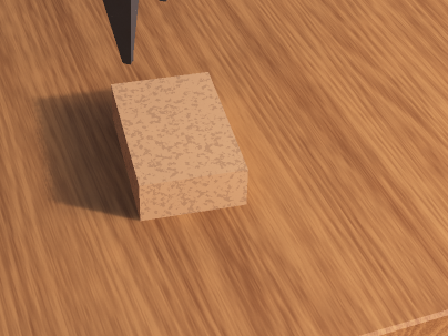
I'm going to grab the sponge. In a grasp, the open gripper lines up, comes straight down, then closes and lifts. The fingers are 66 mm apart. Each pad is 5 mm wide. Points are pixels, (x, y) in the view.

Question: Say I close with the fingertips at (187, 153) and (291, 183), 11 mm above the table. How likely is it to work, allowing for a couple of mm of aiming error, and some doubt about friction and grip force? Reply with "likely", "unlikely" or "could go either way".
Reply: unlikely
